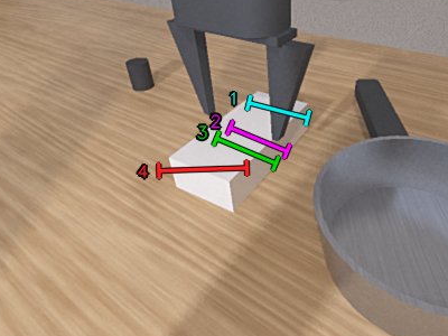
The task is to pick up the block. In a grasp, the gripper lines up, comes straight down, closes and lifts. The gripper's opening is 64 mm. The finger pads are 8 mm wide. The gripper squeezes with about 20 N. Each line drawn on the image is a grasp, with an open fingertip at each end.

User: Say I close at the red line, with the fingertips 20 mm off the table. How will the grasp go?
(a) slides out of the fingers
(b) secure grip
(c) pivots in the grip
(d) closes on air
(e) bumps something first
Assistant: e
